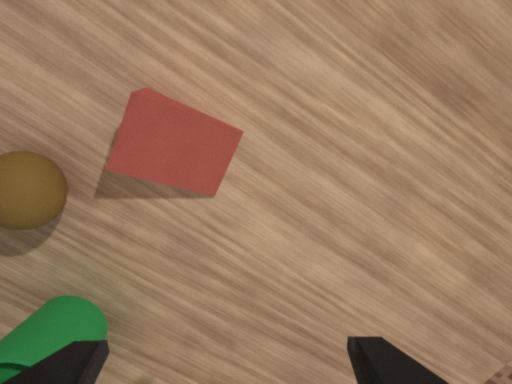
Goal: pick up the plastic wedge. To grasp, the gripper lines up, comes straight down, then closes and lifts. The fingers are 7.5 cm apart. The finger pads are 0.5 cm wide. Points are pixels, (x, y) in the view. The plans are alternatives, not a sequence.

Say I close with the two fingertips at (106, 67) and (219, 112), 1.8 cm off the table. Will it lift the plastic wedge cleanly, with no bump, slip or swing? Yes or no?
No

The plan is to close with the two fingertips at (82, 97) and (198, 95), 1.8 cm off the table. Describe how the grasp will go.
It slips out as the fingers close.
